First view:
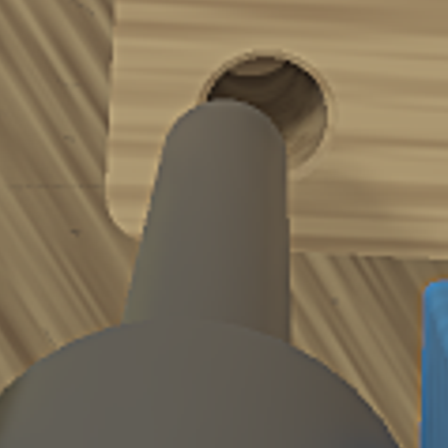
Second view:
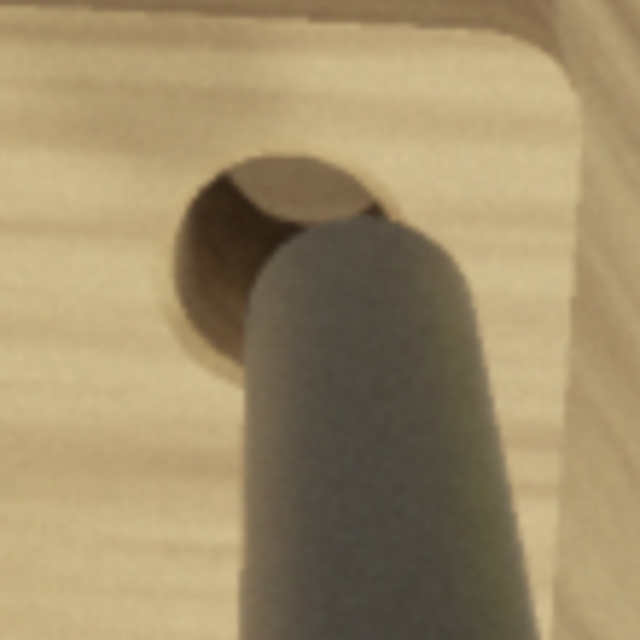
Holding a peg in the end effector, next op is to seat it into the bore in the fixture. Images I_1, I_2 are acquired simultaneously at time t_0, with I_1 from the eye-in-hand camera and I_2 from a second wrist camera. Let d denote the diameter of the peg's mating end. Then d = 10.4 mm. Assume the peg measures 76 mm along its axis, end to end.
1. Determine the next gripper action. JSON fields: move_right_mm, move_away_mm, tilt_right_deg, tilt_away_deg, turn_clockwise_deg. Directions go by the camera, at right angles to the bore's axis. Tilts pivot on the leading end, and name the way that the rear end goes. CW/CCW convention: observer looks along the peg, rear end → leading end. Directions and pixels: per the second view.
{"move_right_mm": -3.9, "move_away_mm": 0.7, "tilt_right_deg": -4, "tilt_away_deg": -3, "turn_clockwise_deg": 0}
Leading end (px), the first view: [224, 161]
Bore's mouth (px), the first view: [266, 119]
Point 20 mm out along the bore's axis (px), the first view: [280, 206]
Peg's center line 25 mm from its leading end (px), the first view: [213, 269]
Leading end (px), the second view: [361, 327]
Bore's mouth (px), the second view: [284, 269]
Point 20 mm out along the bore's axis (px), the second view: [257, 396]
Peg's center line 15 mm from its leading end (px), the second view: [372, 457]
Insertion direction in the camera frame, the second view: [0.00, -0.16, 0.99]
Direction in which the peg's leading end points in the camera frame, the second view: [-0.06, -0.22, 0.97]
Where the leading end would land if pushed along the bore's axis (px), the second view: [367, 267]
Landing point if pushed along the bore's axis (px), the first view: [220, 120]
